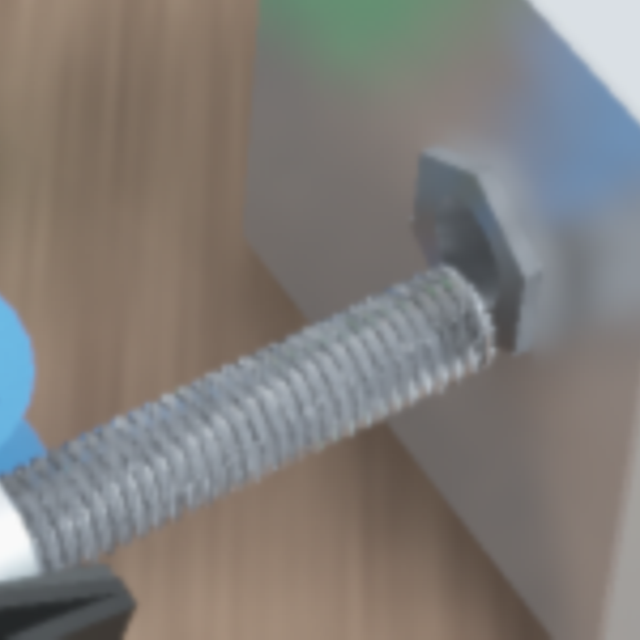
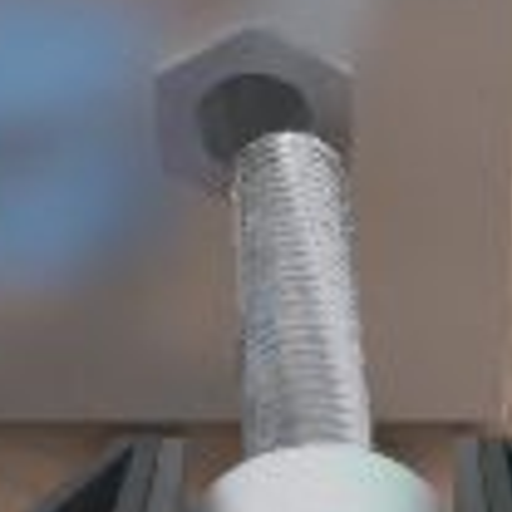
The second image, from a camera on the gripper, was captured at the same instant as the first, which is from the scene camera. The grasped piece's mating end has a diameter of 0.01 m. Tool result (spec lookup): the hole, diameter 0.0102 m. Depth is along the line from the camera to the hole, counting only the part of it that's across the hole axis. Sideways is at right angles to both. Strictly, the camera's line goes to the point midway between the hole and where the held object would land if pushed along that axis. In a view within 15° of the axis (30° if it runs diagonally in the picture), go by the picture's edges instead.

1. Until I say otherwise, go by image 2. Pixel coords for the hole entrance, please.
[254, 123]

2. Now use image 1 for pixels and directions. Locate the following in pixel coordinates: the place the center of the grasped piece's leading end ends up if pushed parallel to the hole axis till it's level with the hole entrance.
[480, 308]

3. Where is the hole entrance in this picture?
[466, 252]

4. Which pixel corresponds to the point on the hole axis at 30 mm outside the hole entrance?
[165, 375]

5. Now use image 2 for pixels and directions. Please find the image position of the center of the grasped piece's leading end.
[287, 176]

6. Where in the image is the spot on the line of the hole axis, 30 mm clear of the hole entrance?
[240, 331]

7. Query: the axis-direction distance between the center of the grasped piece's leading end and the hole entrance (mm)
2 mm

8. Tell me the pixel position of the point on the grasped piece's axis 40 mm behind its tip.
[310, 476]

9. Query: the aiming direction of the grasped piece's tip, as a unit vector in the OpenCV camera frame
[-0.08, -0.56, 0.83]

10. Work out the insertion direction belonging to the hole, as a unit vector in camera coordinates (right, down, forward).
[-0.02, -0.56, 0.83]

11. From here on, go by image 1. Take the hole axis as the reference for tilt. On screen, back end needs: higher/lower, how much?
Higher, 3°

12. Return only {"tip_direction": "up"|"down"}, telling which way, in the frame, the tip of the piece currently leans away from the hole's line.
{"tip_direction": "up"}

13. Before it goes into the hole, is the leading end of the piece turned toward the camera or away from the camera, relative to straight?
away

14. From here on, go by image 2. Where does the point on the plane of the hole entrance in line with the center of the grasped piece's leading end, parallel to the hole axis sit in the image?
[288, 165]

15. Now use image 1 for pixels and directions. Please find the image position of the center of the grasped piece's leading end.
[462, 316]

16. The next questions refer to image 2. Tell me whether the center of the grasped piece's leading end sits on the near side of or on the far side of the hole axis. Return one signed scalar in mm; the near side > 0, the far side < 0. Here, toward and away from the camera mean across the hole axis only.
-4

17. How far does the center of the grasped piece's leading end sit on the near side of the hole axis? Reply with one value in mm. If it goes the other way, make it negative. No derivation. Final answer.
-4
